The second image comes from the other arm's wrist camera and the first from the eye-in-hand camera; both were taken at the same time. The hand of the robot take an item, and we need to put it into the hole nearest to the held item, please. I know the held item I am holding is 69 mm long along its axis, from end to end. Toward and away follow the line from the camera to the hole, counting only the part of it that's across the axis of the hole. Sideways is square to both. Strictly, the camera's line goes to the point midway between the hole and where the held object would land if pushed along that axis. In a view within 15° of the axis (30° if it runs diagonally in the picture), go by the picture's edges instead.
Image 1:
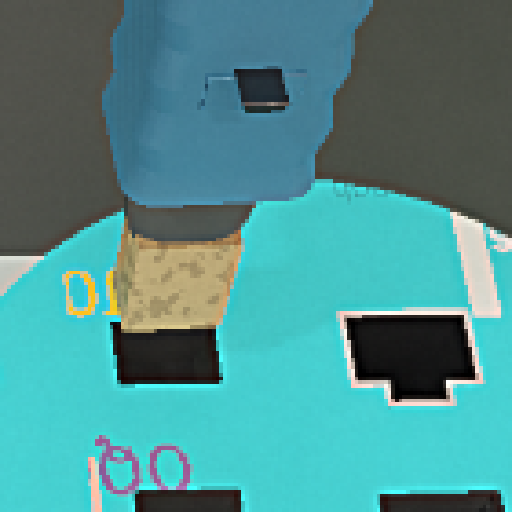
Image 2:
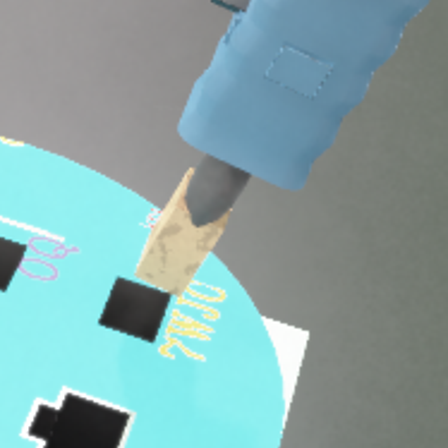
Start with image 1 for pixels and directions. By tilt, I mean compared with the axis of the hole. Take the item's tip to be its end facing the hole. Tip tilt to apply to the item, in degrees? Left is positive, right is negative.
+7°
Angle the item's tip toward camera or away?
away
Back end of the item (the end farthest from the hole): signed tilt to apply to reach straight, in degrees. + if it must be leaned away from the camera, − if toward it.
-7°
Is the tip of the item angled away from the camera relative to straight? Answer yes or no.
no
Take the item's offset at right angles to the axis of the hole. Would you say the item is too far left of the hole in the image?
Yes
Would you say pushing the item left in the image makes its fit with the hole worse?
Yes
